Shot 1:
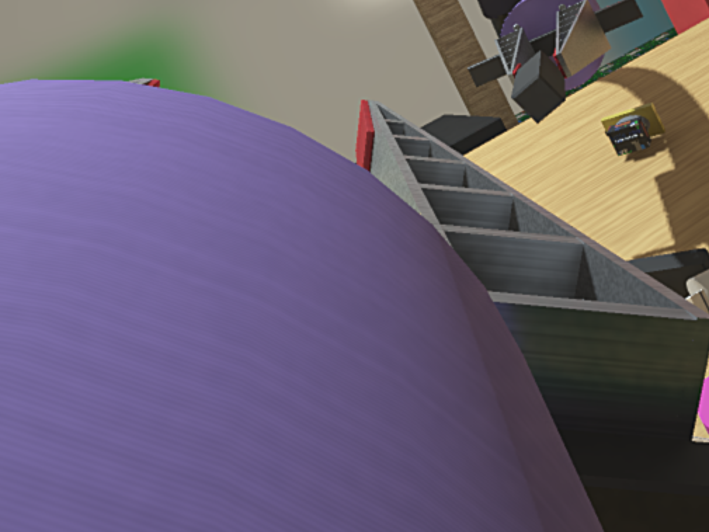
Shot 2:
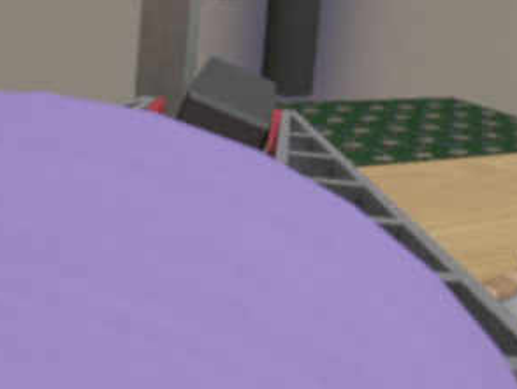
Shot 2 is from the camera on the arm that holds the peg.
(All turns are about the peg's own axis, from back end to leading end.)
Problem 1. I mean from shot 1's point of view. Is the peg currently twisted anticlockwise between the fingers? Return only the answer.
Yes
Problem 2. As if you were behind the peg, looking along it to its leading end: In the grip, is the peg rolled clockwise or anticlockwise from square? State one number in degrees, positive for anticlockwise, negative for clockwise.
-18
